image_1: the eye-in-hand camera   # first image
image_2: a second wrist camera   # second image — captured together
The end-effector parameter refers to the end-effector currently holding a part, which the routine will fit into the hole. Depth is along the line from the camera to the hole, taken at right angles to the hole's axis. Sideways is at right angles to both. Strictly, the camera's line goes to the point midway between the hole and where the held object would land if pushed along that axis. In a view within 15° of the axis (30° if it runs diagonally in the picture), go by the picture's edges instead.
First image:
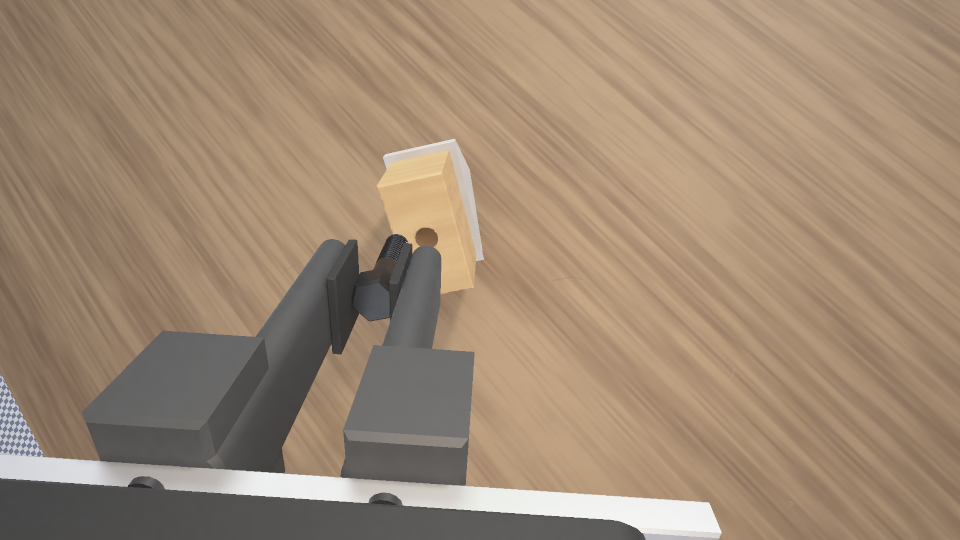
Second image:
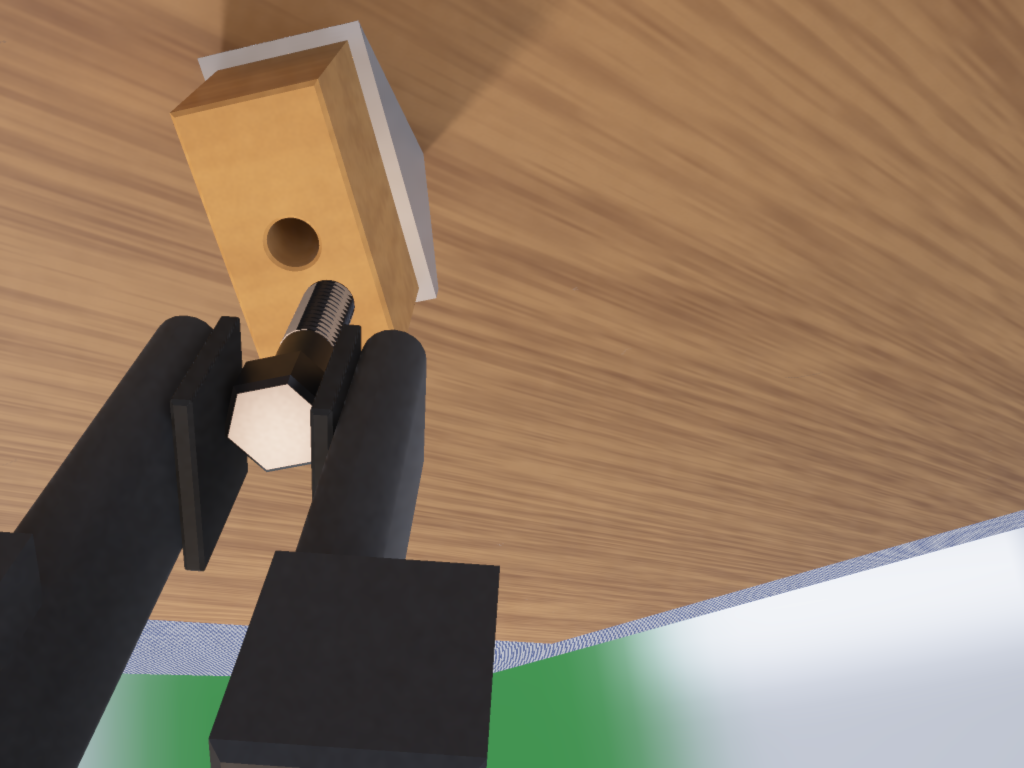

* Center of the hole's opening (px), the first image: [426, 239]
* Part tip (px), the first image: [397, 244]
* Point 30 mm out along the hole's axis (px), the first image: [414, 278]
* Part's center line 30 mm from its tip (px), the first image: [379, 288]
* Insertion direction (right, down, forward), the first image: [0.03, -0.47, 0.88]
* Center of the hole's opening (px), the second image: [292, 243]
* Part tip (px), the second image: [329, 302]
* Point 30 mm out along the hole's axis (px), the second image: [248, 323]
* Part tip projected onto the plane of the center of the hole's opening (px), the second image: [343, 268]
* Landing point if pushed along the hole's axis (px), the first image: [403, 228]

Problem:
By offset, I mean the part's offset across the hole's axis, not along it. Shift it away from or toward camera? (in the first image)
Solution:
Away

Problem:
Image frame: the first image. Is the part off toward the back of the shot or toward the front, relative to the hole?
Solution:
Toward the front

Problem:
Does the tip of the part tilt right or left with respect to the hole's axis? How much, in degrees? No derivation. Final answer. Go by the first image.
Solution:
0 degrees

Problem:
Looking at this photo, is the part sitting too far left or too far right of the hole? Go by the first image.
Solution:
It's sitting too far left.

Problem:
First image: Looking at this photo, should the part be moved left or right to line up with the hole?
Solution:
It should be moved right.
